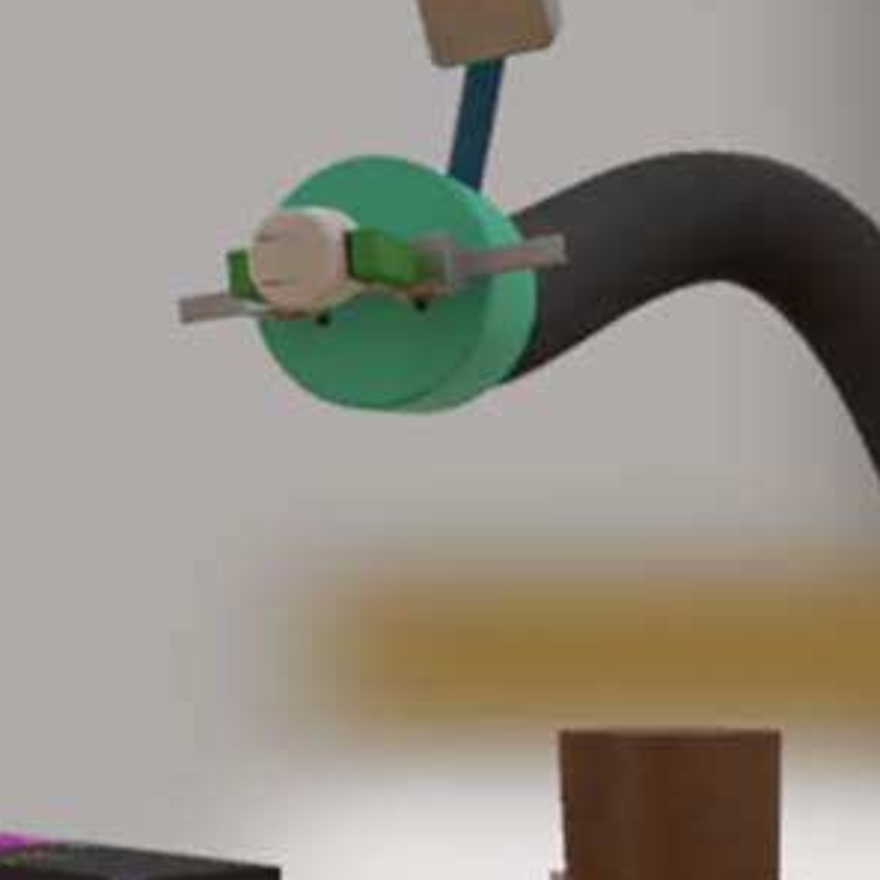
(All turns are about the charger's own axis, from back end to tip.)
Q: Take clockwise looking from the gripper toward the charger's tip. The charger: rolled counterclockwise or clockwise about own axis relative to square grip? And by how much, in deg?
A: 5° counterclockwise
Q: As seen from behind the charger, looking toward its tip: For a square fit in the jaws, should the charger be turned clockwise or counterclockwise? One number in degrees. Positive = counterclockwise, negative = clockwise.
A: -5
